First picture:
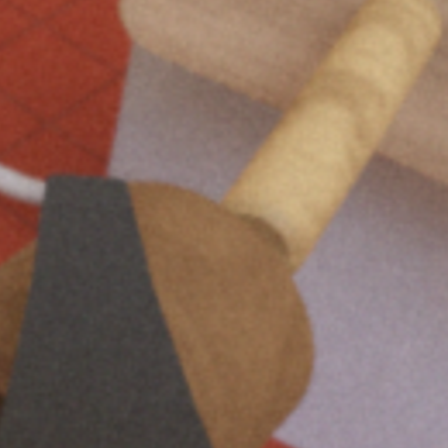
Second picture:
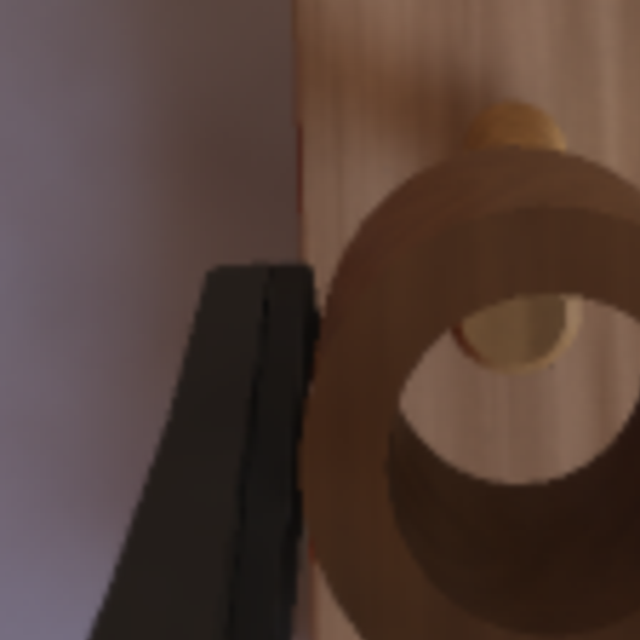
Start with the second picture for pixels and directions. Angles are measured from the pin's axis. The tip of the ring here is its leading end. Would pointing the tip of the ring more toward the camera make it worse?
No
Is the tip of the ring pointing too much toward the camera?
No
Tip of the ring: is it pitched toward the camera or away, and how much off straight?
Away, 7°
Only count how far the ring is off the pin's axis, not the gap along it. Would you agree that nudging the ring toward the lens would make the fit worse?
Yes
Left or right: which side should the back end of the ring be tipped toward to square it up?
Left
